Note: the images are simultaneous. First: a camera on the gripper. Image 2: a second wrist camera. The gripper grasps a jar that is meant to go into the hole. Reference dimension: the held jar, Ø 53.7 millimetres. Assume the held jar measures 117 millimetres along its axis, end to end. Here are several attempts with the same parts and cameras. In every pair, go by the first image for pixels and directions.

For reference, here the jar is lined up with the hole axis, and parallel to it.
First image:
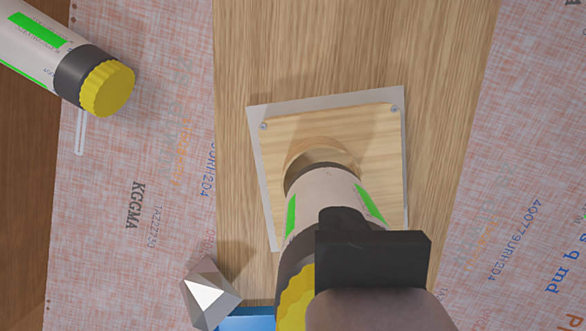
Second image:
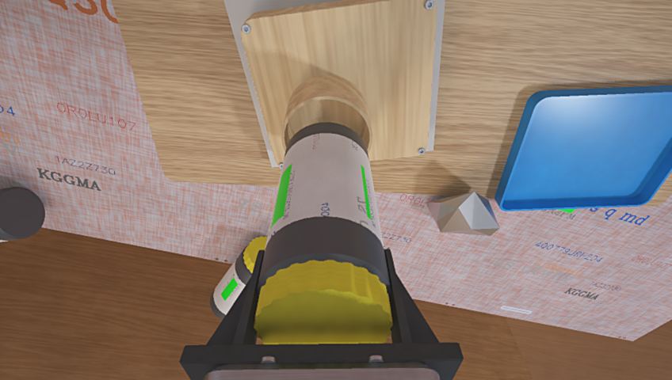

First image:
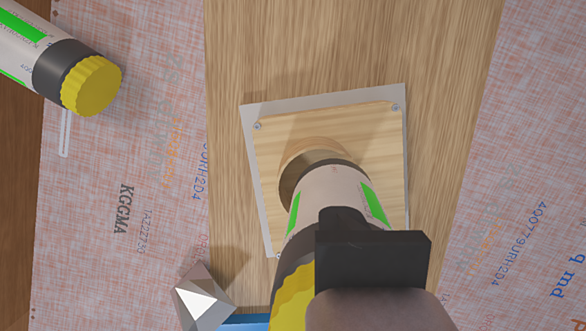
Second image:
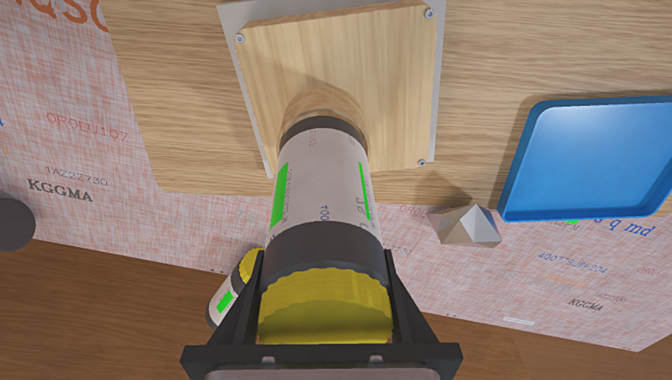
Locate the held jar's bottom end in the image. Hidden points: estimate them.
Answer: (333, 194)
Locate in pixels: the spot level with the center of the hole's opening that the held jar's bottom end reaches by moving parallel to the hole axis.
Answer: (331, 188)
